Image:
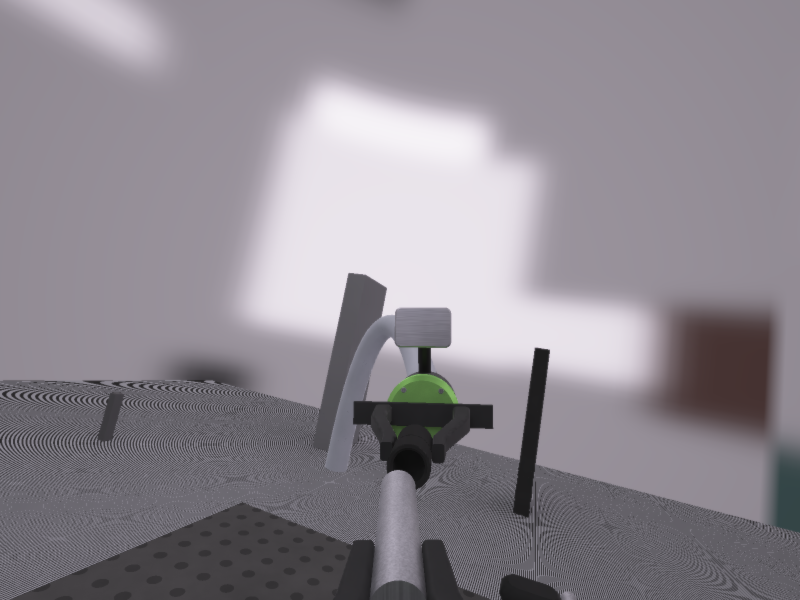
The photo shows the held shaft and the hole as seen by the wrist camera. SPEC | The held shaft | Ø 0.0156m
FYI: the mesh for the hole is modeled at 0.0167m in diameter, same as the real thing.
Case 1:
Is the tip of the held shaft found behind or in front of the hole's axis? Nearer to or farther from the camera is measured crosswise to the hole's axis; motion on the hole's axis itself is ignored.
behind

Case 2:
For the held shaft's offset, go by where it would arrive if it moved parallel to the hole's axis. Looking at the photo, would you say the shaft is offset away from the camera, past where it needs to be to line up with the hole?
Yes

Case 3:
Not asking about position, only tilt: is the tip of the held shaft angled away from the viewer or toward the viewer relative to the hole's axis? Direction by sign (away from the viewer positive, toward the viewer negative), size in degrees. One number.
-2.9

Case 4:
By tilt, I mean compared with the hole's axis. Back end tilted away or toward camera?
away

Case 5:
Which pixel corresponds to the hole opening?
(408, 467)

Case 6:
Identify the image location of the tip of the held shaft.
(398, 487)

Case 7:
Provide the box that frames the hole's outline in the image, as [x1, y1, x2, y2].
[392, 450, 424, 484]

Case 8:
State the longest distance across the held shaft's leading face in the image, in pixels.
35

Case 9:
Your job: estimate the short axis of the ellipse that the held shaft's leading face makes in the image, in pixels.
34

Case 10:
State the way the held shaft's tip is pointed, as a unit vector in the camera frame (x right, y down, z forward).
[0.00, 0.04, 1.00]

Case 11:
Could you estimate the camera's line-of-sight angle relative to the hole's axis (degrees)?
17.1

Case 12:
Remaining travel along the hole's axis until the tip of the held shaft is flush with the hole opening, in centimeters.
2.46 cm

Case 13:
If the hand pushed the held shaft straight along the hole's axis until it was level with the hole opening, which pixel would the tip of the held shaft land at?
(403, 470)
